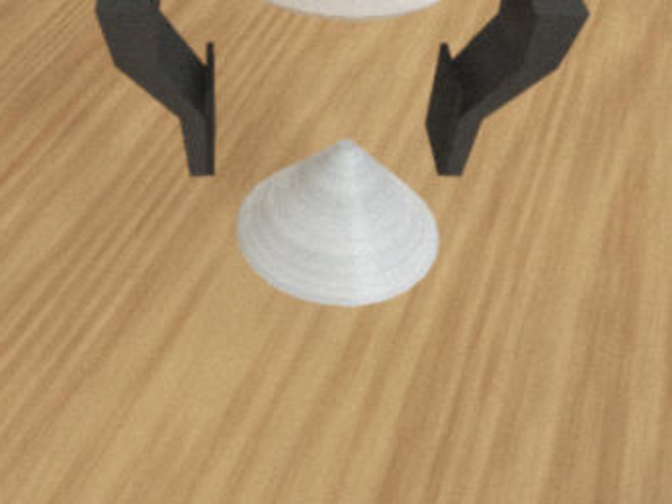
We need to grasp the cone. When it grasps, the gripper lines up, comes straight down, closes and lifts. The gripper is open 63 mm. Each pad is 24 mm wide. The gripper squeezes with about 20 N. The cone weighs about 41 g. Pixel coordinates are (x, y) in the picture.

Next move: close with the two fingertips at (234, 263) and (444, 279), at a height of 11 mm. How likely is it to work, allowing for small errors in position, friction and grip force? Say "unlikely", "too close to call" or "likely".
unlikely
